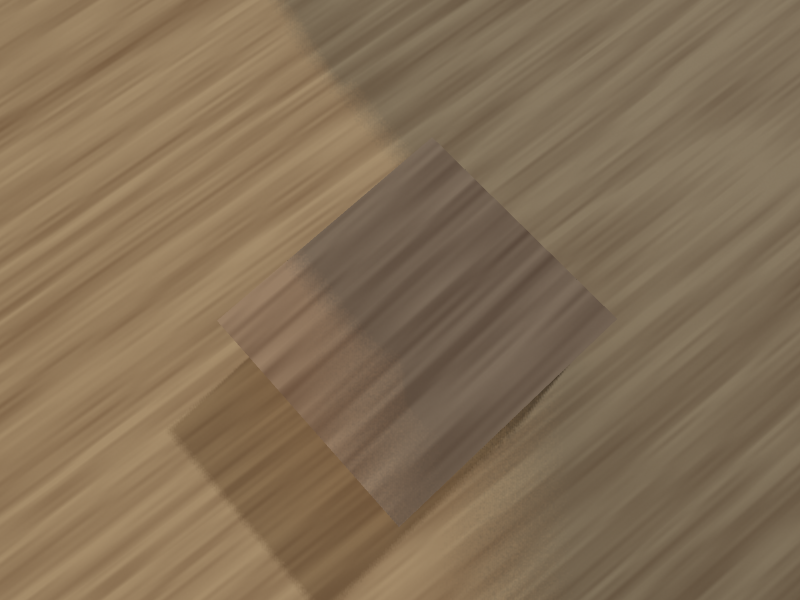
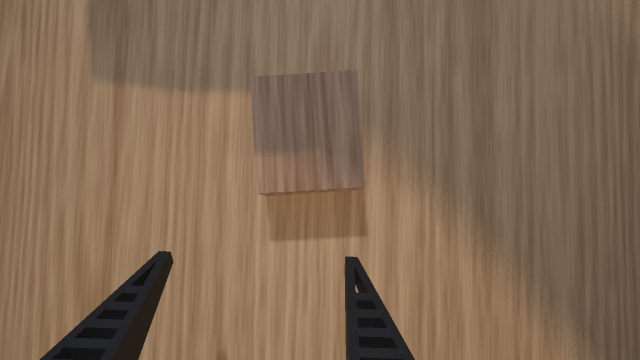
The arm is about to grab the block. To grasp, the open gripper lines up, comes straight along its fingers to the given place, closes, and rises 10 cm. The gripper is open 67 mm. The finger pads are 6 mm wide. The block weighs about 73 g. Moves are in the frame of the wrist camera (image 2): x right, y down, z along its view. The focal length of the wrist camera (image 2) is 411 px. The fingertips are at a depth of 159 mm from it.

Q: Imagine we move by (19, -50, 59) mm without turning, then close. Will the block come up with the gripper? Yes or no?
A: Yes
